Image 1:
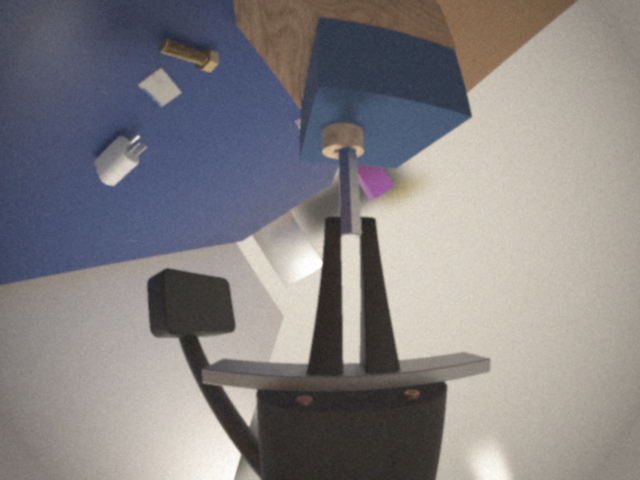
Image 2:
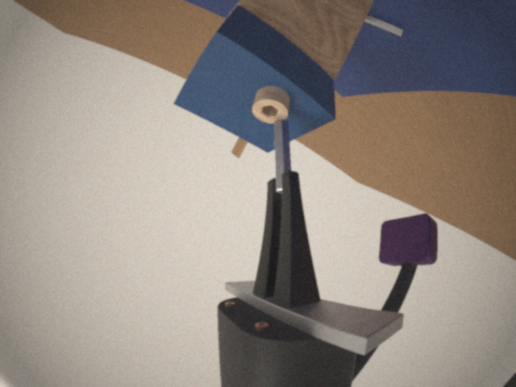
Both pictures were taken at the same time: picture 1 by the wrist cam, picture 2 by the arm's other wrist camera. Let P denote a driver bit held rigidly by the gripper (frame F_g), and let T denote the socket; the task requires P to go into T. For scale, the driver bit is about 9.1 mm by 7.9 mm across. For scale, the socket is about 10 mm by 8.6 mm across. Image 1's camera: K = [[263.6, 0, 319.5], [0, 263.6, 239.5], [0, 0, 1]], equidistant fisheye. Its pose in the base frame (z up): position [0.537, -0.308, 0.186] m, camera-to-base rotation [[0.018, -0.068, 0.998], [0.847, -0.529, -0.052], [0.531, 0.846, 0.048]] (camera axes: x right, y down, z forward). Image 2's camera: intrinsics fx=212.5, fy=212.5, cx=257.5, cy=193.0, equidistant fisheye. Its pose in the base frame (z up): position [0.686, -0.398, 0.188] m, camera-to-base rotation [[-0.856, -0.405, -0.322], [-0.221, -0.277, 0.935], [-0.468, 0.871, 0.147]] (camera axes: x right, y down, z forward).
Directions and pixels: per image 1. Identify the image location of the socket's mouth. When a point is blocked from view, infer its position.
(343, 152)
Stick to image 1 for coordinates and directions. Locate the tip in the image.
(347, 150)
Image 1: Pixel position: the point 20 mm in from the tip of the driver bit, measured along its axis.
(348, 190)
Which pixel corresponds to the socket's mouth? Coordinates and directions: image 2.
(269, 112)
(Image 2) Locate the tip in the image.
(280, 122)
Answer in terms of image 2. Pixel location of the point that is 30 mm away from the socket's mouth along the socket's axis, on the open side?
(260, 157)
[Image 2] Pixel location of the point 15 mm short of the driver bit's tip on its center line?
(282, 146)
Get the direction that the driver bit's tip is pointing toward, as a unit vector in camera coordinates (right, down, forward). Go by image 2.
[0.00, -0.97, 0.25]
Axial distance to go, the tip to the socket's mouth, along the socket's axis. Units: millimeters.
2.7 mm
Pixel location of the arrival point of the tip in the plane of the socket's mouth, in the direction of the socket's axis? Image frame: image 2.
(281, 119)
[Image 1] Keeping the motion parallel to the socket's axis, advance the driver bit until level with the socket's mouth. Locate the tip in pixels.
(346, 145)
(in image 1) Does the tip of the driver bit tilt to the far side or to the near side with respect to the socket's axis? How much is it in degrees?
Far side, 11.8 degrees
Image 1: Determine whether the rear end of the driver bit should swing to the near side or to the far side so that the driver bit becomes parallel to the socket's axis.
Far side
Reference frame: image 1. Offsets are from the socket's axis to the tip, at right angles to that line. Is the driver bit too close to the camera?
Yes.
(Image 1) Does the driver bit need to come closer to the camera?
No.
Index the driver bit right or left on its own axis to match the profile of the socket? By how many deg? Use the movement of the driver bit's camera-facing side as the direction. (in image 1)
Right, 8.9 degrees
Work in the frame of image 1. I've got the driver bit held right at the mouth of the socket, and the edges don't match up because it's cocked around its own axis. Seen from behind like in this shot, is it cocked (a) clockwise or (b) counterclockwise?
b
